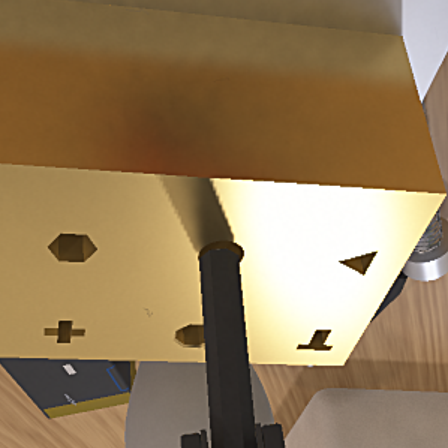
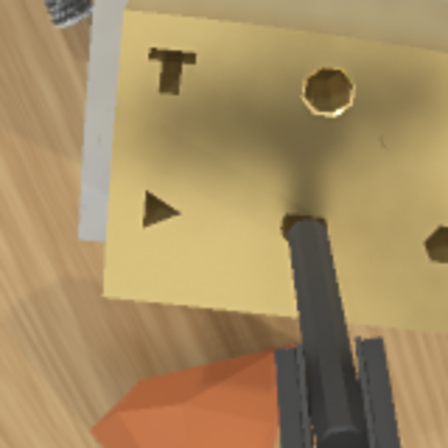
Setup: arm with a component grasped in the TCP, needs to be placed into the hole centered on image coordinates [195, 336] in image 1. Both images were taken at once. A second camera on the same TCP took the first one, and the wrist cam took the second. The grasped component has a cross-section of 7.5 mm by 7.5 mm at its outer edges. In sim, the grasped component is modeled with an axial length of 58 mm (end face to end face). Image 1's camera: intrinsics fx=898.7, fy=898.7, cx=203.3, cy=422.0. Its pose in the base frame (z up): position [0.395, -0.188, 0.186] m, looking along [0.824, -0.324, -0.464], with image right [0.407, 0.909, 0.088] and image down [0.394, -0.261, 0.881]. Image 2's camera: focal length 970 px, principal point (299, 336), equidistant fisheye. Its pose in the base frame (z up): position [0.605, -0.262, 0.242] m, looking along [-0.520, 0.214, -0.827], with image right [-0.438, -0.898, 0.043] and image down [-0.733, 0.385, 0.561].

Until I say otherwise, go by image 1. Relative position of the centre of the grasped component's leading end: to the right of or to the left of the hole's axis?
right

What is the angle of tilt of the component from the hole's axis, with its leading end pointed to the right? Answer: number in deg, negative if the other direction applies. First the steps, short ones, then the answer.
Leading end at (219, 260)
30 mm back along its center line: (230, 396)
If it were straight, that would be at (236, 399)
The difference has a component of 5.5 px to the left
At about 5.82 px/mm, that's 5.5 / 5.82 = 0.9 mm
Its back end leans asin(0.9 / 30) = 2° that way, so its leading end points to the right
=> 2

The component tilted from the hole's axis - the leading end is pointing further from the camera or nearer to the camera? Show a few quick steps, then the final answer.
If it were straight, the component would be seen about 52° from end-on
It's seen about 50° from end-on
Its back end leans 52 - 50 = 2° nearer to the camera, so its leading end points further from the camera
=> further

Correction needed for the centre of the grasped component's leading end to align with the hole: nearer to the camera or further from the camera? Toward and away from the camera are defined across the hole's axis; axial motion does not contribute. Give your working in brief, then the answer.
Image 1: leading end at (219, 260), hole at (195, 336)
Image 2: leading end at (307, 236), hole at (328, 91)
Let g be the gap along the axis, d the offset away from image 1's camera, and s the offset to the right in image 1
s ≈ 6.4 mm
In image 1 it looks -13.6 mm out along the axis: 0.84 g + 0.55 d - 0.01 s = -13.6
In image 2 it looks 25.7 mm out along the axis: 0.34 g - 0.93 d - 0.1 s = 25.7
Solving: g = 2.0 mm, d = -27.6 mm
=> further
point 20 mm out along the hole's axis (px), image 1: (203, 417)
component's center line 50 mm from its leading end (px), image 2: (336, 409)
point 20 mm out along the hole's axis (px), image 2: (337, 134)
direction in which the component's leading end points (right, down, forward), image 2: [-0.08, -0.59, 0.80]
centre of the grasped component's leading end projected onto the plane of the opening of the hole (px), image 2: (307, 231)
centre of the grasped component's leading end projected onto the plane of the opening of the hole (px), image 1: (218, 252)

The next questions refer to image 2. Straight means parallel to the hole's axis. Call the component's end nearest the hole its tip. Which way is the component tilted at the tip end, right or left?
Left

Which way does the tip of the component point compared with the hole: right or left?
Left

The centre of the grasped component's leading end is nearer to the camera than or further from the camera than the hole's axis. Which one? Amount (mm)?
further, 27.3 mm
